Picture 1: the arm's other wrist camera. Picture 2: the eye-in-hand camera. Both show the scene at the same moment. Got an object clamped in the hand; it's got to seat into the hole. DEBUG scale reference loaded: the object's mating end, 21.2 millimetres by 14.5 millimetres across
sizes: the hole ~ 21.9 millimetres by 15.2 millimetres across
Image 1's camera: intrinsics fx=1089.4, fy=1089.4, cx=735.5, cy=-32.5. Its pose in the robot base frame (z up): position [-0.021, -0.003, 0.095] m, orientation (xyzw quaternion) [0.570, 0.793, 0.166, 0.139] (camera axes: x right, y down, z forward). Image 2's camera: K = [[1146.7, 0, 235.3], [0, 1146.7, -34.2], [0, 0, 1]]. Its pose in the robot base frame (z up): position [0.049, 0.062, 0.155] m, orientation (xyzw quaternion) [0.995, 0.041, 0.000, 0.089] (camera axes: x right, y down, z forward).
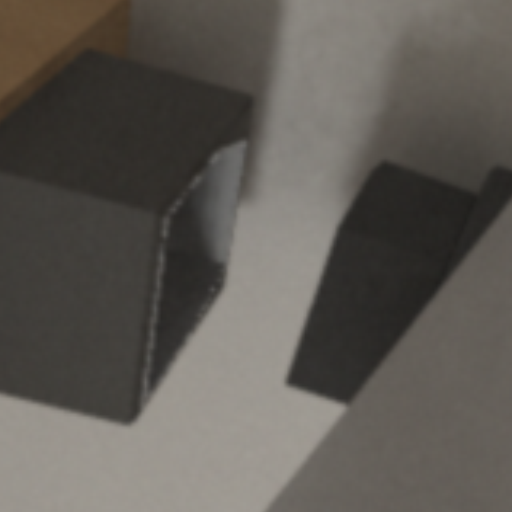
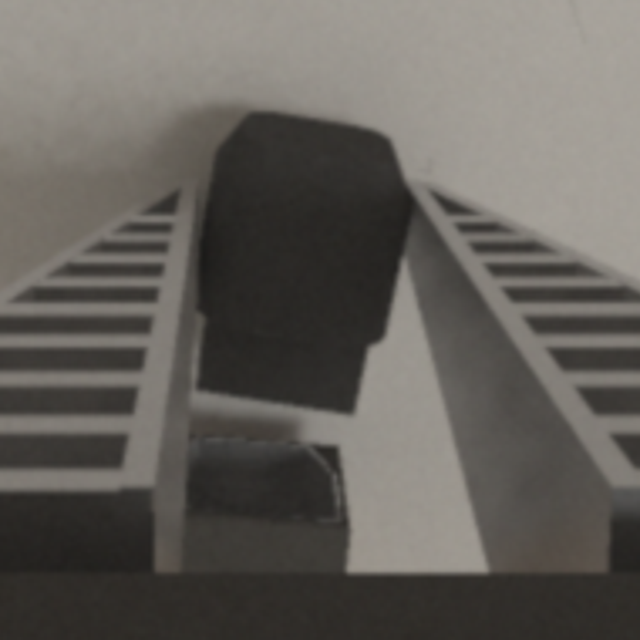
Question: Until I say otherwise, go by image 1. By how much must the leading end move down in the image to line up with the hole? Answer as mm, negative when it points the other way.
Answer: 3.2
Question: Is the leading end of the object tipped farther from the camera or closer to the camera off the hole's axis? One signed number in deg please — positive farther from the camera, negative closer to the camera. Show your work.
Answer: If it were straight, the object would be seen about 81° from end-on
It's seen about 84° from end-on
Its back end leans 84 - 81 = 3° farther from the camera, so its leading end points closer to the camera
Answer: -3
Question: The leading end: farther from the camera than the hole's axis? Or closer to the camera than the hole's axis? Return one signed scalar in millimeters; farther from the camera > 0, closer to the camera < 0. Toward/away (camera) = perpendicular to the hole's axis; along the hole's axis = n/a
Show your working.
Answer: Image 1: leading end at (338,257), hole at (197,256)
Image 2: leading end at (273,374), hole at (252,476)
Let g be the gap along the axis, d the offset away from image 1's camera, and s the offset downward in image 1
s ≈ -3.2 mm
In image 1 it looks 12.2 mm out along the axis: 0.97 g + 0.25 d = 12.2
In image 2 it looks 1.5 mm across the axis (right is positive): 0.65 d + 0.76 s = 1.5
Solving: g = 11.0 mm, d = 6.0 mm
Answer: 6.0
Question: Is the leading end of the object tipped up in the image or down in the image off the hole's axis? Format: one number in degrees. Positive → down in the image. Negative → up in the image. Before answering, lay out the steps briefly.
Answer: Leading end at (338,257)
10 mm back along its center line: (434,291)
If it were straight, that would be at (436,283)
The difference has a component of 8.0 px down in the image
At about 10.57 px/mm, that's 8.0 / 10.57 = 0.8 mm
Its back end leans asin(0.8 / 10) = 5° that way, so its leading end points up in the image
Answer: -5
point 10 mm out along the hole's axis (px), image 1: (304,285)
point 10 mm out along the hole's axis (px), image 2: (259,407)
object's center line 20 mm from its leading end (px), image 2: (299,240)
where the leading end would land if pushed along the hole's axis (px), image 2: (266,448)
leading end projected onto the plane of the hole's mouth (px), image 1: (227,227)
